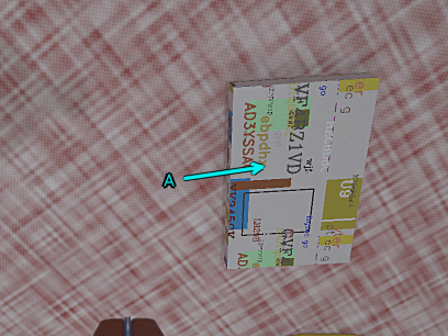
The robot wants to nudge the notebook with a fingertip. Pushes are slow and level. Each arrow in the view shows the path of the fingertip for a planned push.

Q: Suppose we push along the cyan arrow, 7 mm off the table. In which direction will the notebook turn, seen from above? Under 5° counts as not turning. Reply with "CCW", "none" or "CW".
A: CW
